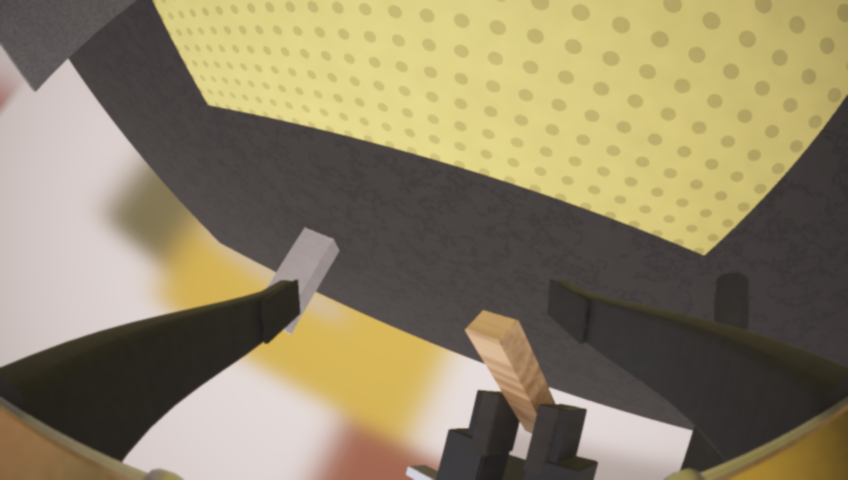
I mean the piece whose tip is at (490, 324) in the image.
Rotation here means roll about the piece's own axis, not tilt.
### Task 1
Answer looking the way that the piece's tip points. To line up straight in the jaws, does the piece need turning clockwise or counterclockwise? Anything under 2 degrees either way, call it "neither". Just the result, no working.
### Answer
Clockwise
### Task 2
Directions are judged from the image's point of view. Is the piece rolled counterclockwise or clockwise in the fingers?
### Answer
Clockwise
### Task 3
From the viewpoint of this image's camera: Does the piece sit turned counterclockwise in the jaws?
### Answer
No
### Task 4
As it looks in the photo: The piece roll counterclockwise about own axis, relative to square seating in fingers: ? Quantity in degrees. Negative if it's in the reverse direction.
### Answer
-11
